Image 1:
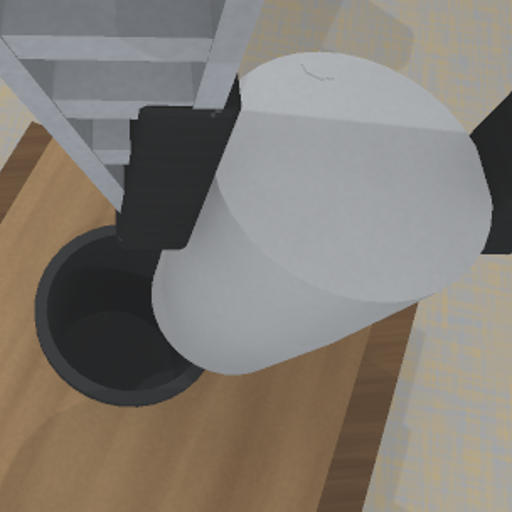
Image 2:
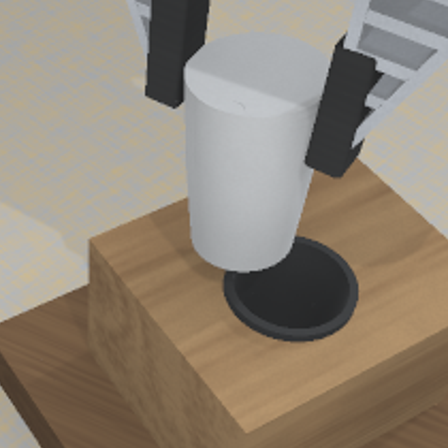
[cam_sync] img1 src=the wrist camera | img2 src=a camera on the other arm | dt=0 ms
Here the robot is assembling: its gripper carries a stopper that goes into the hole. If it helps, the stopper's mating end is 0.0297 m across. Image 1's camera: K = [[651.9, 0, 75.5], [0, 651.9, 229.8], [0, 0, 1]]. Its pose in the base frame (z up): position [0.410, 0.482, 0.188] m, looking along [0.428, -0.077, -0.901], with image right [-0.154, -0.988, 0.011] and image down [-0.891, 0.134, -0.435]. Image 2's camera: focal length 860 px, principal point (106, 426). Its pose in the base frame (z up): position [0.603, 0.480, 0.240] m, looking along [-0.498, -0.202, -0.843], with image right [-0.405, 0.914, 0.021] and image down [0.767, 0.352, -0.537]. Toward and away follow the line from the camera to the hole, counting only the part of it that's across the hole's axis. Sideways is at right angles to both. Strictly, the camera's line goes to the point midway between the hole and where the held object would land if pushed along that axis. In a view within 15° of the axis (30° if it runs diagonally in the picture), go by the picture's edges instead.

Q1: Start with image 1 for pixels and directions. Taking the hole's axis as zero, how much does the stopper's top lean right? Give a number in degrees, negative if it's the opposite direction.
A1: +5

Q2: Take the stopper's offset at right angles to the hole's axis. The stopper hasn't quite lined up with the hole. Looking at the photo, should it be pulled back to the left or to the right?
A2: It should be pulled back to the left.

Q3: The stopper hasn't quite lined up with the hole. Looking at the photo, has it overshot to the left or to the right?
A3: It has overshot to the right.

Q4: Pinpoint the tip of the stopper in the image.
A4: (224, 300)

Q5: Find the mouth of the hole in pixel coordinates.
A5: (128, 308)

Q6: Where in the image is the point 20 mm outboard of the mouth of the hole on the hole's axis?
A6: (139, 266)

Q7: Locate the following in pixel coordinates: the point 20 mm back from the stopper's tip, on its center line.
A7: (267, 255)

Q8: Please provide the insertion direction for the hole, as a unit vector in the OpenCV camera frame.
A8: [-0.01, 0.43, 0.90]

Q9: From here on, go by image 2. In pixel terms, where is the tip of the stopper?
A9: (241, 236)

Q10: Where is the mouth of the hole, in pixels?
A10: (291, 283)

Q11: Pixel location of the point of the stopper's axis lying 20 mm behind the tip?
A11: (248, 171)

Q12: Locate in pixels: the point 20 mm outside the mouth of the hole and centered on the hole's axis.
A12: (308, 225)

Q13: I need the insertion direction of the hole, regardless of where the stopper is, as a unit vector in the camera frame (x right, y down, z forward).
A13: [-0.02, 0.54, 0.84]

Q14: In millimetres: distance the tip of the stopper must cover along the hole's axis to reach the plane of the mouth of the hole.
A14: 6.9 mm

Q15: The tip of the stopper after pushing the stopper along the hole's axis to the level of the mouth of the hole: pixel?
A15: (237, 255)

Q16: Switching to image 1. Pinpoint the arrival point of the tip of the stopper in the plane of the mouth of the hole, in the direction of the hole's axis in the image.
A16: (216, 313)
